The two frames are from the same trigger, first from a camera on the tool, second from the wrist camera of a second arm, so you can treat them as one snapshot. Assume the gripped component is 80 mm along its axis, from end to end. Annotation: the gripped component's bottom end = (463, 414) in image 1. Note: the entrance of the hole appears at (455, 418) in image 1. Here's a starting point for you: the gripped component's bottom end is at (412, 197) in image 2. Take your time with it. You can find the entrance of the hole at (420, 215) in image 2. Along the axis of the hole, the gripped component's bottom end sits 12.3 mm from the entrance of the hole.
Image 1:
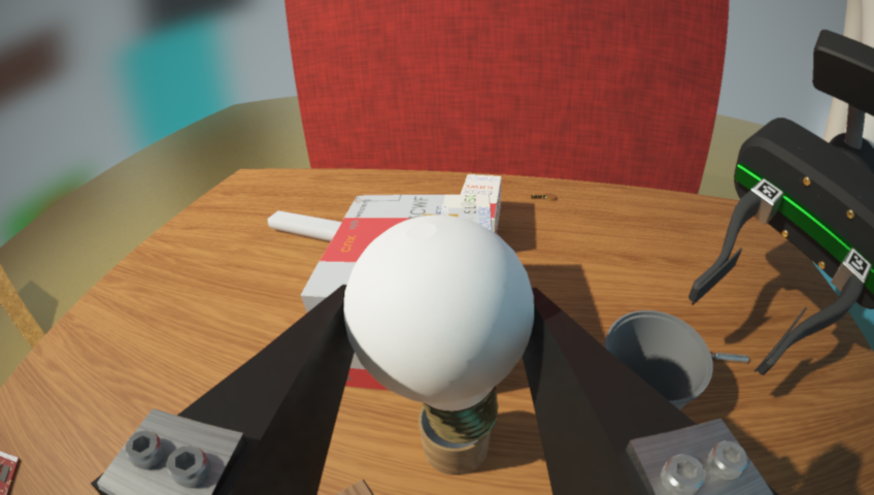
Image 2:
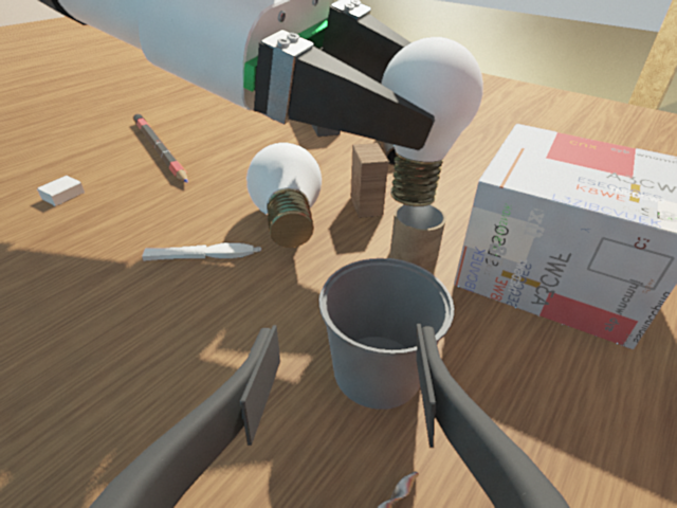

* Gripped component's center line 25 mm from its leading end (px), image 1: (454, 377)
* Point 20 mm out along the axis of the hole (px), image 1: (454, 392)
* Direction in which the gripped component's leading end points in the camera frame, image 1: [0.17, 0.83, 0.54]
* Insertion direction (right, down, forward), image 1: [0.05, 0.84, 0.55]
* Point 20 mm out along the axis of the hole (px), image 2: (424, 184)
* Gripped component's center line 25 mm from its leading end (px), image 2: (420, 154)
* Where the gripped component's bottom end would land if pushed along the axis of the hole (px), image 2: (409, 215)
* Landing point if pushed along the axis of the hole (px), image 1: (463, 429)
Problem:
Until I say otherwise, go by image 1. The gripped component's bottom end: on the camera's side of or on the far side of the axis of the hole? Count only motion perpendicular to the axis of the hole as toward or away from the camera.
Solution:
Camera's side
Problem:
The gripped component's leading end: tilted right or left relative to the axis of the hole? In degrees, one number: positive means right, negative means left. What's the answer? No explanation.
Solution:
+7
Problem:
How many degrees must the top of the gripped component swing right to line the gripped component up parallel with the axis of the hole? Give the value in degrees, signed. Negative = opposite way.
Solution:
+7
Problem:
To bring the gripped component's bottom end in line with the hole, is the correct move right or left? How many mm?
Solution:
3 mm left
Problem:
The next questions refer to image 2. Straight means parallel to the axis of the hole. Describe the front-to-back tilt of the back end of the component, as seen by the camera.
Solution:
Leaning away from the camera
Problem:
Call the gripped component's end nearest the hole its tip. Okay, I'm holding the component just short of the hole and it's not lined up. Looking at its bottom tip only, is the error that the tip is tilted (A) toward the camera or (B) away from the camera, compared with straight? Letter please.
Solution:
A
